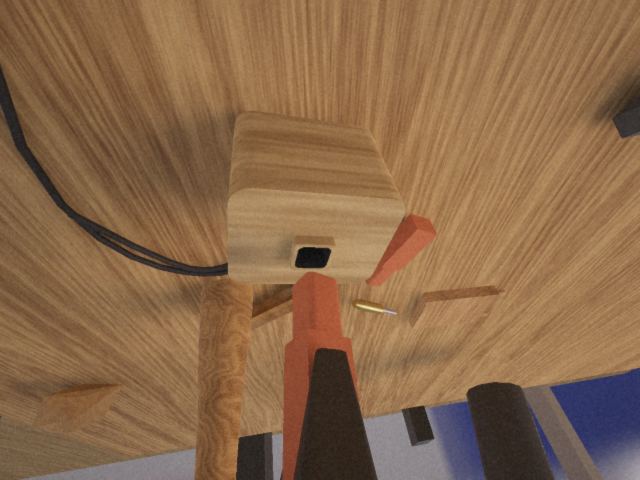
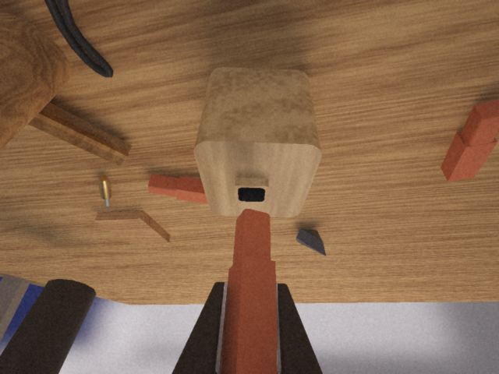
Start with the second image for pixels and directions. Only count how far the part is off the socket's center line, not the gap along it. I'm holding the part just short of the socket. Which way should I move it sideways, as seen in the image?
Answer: Left.
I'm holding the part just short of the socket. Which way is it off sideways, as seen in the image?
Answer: Right.
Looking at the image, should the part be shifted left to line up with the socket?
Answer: Yes
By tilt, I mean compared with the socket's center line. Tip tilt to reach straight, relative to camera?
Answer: 4° toward the camera.
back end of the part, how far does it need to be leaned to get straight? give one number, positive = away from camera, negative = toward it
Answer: +4°
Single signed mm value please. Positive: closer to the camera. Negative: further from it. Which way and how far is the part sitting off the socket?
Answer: 1
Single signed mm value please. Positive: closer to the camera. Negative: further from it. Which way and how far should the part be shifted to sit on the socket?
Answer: -1
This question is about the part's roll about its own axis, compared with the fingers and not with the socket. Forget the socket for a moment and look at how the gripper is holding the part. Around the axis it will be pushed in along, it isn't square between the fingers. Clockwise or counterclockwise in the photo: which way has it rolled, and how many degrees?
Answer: clockwise, 22 degrees
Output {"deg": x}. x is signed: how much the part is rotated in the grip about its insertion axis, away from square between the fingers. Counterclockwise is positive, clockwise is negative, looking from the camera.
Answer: {"deg": -22}
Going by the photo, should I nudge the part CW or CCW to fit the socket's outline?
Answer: Nudge it 22° CCW.
